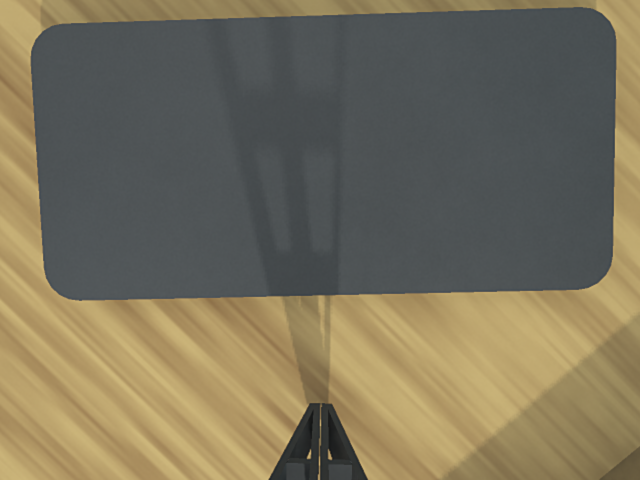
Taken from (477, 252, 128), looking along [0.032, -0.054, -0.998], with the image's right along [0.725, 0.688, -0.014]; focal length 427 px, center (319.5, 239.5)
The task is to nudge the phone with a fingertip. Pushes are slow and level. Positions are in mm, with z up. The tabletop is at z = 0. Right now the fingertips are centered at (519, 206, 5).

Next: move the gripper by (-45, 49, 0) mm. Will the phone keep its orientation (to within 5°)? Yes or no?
Yes

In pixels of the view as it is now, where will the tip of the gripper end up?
(325, 195)

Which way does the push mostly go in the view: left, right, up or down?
up

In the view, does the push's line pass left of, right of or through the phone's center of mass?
Through it
